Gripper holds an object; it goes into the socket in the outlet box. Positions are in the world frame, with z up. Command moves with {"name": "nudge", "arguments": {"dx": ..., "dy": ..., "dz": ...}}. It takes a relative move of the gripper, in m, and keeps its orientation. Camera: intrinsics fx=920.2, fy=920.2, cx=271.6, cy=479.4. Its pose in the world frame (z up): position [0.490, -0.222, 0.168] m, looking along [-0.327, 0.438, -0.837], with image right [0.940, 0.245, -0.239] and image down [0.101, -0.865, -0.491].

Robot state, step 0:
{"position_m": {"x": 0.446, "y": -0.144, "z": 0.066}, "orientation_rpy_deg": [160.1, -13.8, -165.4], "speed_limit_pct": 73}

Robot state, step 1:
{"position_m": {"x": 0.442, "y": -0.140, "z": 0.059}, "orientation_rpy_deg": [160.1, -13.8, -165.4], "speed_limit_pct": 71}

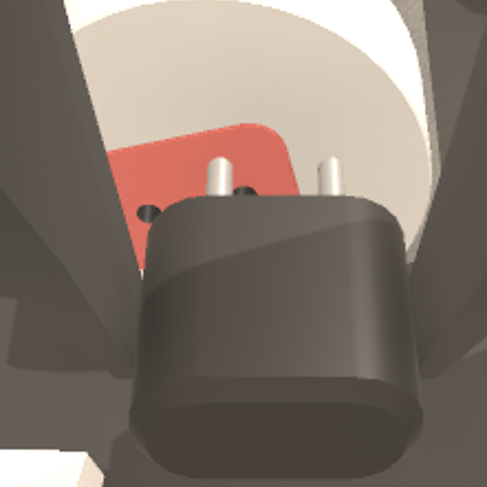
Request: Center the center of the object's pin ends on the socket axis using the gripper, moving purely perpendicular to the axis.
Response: {"name": "nudge", "arguments": {"dx": -0.018, "dy": -0.005, "dz": -0.011}}
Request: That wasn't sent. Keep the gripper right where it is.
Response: {"name": "nudge", "arguments": {"dx": 0.000, "dy": 0.000, "dz": 0.000}}
